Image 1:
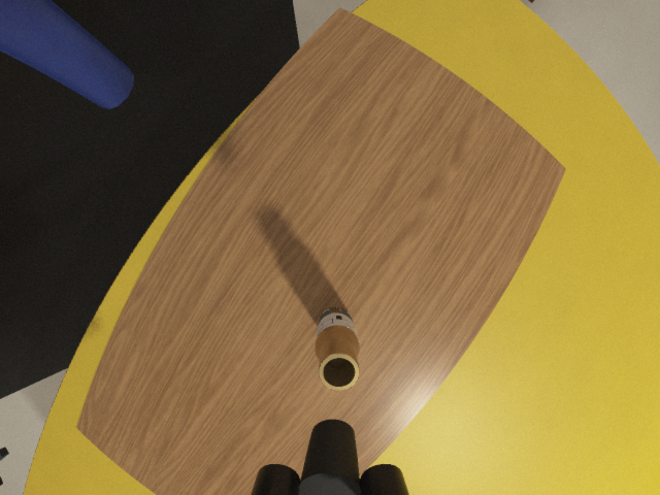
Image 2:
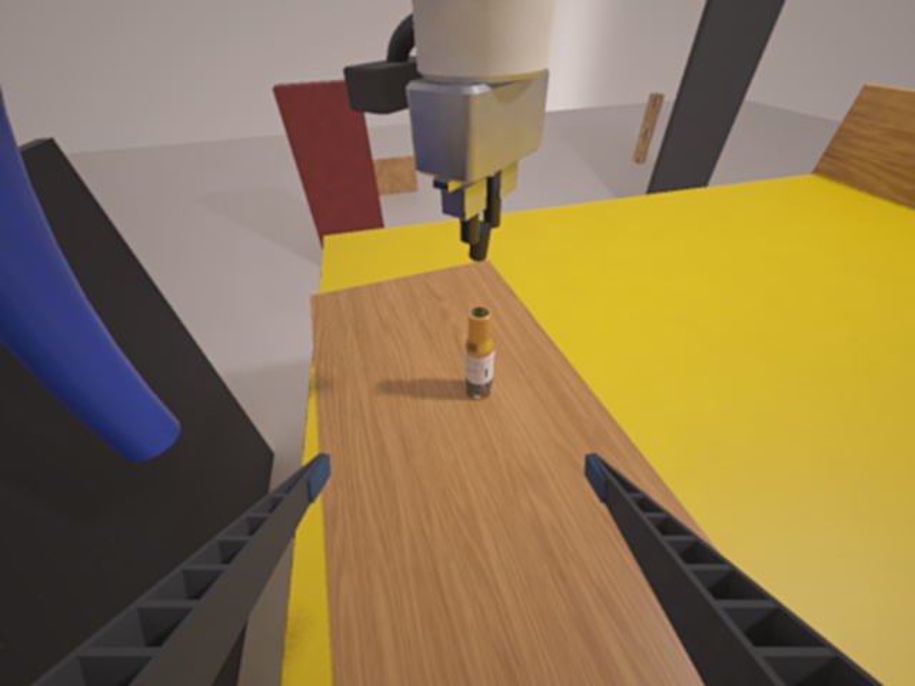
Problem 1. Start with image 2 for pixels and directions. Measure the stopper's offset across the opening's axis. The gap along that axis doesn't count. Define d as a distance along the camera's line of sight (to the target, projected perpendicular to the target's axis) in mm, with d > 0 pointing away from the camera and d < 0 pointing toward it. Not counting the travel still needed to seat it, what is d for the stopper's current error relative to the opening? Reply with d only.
-2.9
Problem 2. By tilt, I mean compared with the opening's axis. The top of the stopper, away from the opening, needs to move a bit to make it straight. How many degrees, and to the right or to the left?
4° to the left
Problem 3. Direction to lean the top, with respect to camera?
Away from the camera.
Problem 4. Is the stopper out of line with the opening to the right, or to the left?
left
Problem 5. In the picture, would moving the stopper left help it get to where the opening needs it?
No
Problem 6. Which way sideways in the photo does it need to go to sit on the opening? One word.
right
